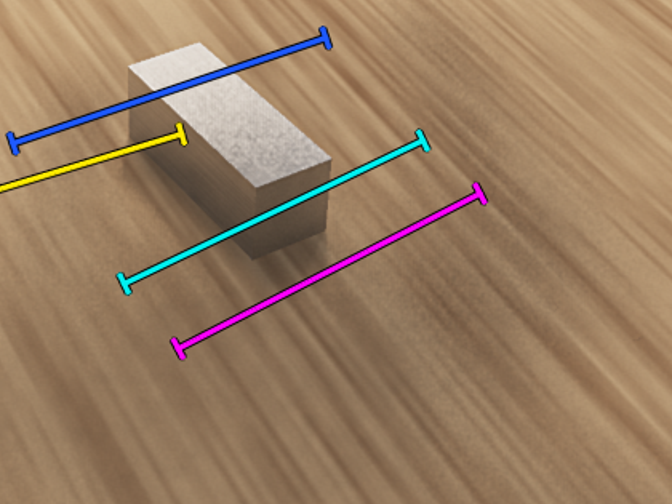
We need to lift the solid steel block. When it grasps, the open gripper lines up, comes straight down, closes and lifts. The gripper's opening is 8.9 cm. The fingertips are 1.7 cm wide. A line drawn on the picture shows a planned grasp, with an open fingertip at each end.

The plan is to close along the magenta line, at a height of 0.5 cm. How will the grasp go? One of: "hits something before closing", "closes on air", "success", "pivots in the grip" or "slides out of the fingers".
closes on air
